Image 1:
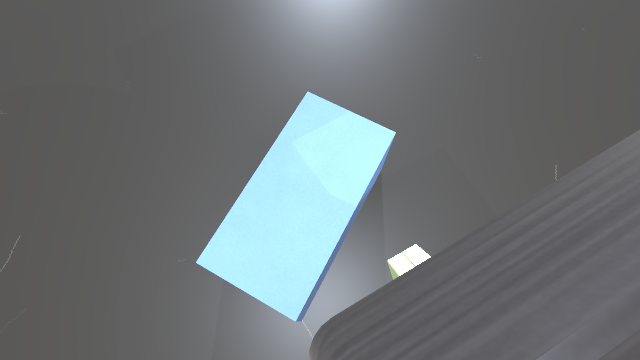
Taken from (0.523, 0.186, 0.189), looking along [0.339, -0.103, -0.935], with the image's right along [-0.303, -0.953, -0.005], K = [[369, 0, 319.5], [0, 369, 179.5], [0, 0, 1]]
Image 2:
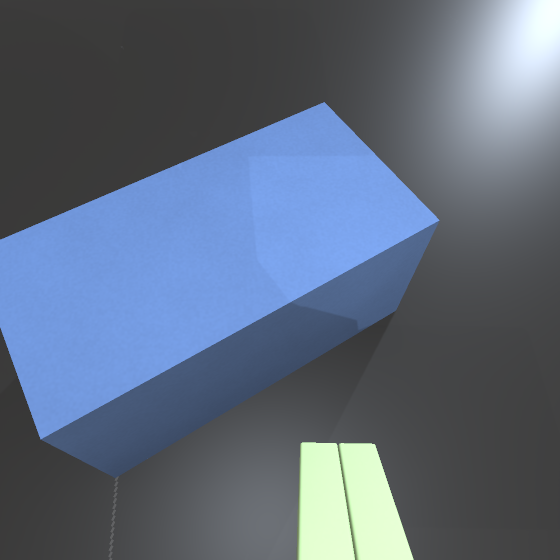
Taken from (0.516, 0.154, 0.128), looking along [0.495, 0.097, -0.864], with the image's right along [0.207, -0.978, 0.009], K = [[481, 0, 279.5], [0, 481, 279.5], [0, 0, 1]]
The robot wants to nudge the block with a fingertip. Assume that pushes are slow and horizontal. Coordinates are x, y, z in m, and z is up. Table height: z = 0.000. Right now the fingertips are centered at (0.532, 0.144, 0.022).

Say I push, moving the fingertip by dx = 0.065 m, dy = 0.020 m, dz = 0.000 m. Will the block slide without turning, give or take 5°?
No

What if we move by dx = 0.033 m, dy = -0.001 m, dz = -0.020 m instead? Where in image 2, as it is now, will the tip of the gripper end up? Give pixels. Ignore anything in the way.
(348, 366)

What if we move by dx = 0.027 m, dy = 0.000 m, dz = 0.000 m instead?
(352, 359)
